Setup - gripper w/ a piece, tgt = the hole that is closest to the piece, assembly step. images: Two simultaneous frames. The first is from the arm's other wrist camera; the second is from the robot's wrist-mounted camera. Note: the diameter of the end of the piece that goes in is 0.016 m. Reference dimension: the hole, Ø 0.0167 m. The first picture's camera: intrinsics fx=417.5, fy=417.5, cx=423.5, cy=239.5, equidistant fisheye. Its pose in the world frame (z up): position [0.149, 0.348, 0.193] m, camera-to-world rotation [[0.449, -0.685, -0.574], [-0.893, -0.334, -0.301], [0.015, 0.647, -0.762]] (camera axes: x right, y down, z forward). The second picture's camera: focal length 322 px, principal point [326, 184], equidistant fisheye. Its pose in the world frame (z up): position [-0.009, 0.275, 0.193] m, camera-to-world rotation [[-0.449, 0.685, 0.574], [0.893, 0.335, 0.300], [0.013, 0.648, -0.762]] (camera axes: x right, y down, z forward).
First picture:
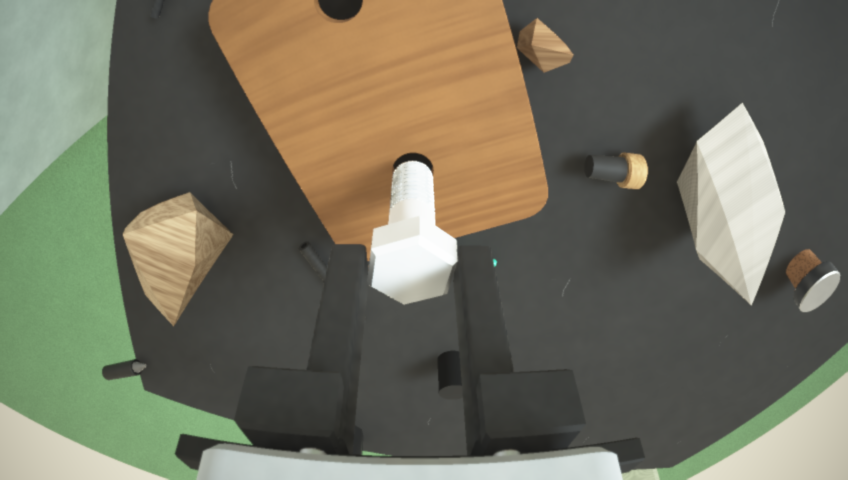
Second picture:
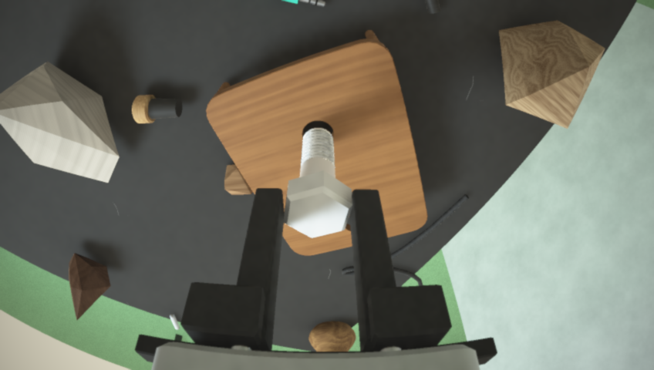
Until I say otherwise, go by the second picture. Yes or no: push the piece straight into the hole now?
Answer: Yes. It's lined up and straight, so slide it straight in.

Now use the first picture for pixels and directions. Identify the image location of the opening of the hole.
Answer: [412, 170]

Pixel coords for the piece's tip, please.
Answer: [412, 177]

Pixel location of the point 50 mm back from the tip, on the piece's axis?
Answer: [411, 267]

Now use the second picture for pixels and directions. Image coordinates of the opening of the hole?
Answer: [317, 134]

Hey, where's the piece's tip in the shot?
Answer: [318, 140]

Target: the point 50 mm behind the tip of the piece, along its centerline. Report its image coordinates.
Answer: [317, 209]

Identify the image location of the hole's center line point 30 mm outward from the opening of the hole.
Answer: [317, 169]

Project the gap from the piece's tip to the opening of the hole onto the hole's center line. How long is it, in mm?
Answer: 5.6 mm

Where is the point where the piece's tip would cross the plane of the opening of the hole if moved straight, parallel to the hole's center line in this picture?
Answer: [318, 134]

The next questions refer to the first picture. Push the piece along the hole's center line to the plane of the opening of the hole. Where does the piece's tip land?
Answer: [412, 170]
